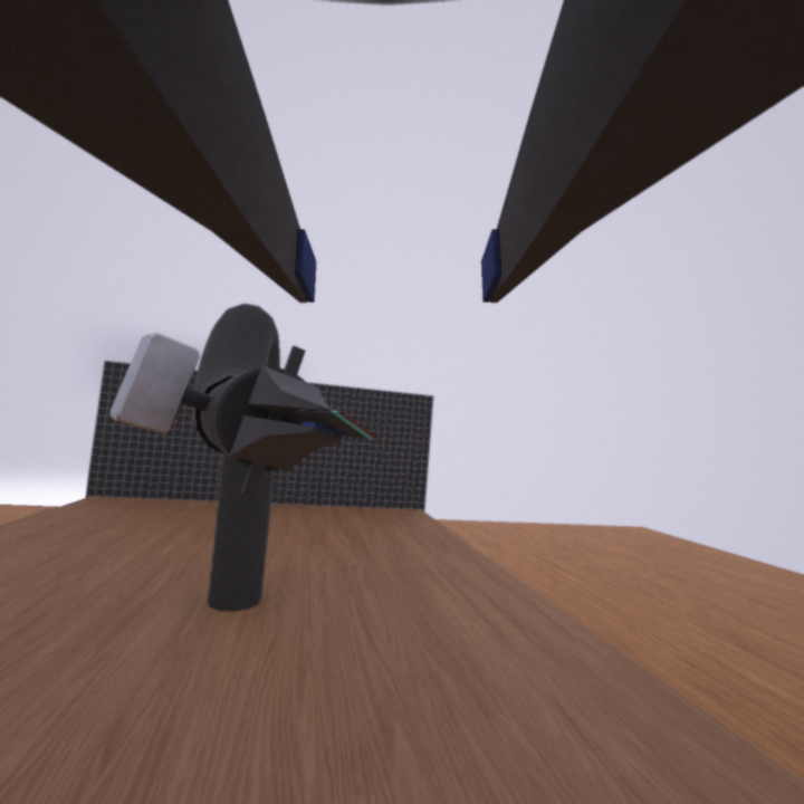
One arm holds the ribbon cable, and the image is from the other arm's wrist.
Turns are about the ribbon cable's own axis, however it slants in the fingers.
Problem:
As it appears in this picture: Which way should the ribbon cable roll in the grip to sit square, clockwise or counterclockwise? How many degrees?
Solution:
16 deg counterclockwise

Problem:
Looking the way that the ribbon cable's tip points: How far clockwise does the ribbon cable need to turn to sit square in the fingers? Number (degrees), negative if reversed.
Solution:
+16

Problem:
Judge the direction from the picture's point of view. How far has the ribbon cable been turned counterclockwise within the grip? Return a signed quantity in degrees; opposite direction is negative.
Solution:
-16
